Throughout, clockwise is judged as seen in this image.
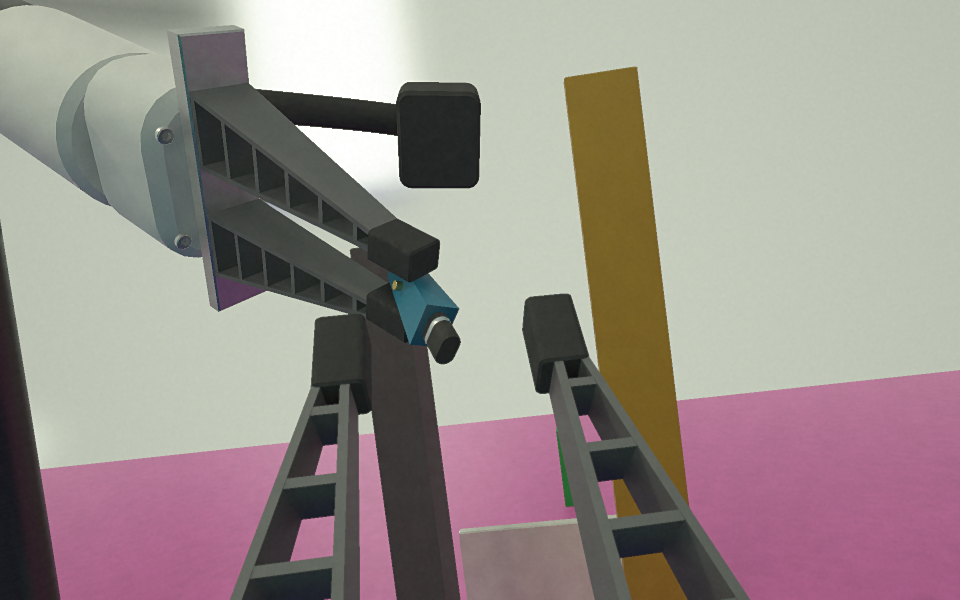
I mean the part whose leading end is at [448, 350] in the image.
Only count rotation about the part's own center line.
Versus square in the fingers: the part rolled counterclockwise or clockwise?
Clockwise
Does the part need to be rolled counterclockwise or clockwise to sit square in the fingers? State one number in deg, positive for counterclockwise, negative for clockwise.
17
